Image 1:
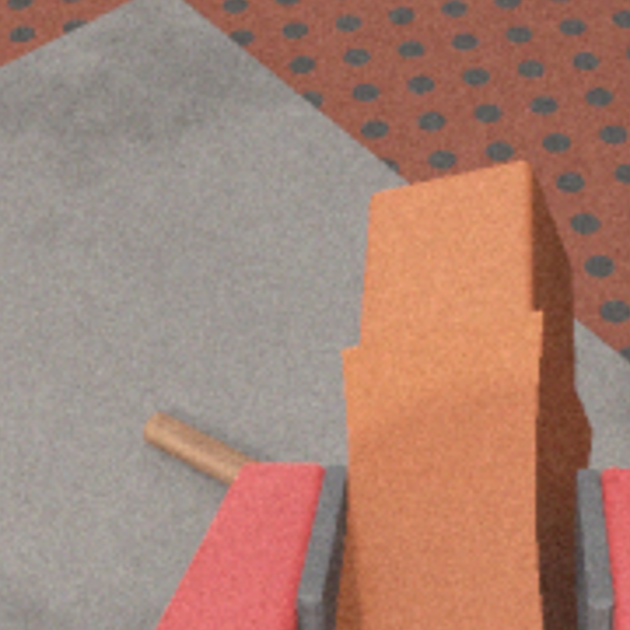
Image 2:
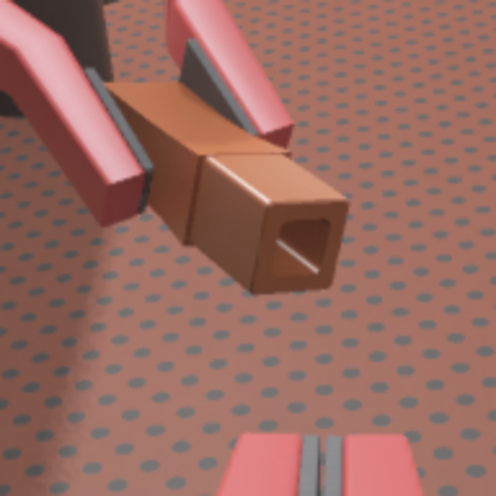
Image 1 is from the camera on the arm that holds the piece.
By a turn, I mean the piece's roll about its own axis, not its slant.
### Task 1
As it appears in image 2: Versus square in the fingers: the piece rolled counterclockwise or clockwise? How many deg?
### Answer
Clockwise, 17 deg

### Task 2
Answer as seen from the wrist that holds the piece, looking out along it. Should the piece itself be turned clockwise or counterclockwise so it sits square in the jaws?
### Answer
Clockwise
